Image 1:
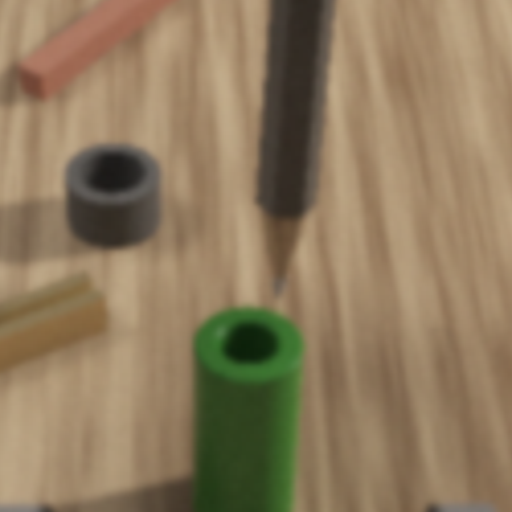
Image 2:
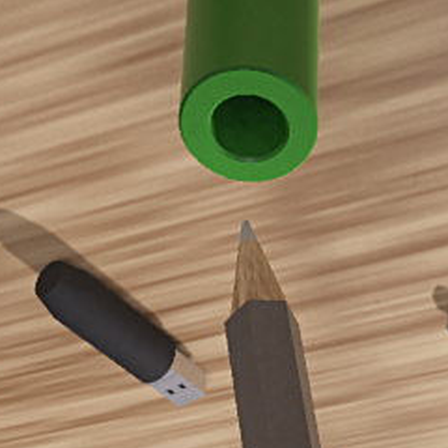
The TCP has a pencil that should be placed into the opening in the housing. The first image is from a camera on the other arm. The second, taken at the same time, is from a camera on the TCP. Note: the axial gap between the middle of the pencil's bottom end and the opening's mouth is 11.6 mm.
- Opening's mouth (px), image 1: (248, 342)
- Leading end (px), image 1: (278, 296)
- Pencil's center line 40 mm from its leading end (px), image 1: (297, 66)
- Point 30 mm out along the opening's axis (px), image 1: (253, 199)
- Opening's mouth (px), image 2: (248, 129)
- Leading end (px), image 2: (245, 222)
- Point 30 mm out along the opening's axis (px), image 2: (240, 308)
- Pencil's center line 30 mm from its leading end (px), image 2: (275, 407)
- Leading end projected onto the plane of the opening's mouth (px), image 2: (248, 158)
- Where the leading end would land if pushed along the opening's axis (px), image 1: (275, 349)
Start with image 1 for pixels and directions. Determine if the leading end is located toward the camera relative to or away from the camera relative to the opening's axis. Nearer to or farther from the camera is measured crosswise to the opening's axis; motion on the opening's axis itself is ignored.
Toward
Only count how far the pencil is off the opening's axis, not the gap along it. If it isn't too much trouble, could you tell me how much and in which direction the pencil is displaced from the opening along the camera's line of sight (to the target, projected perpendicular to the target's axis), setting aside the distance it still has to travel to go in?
1.4 mm toward the camera
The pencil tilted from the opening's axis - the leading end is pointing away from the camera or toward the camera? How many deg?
Toward, 8.7 degrees
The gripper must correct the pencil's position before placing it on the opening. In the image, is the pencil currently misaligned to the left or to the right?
To the right
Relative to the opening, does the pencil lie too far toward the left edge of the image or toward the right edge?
It lies too far toward the right edge.
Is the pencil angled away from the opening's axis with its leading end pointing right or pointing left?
Left
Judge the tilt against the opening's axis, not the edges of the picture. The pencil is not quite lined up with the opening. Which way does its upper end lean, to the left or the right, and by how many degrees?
To the right, 1.8°
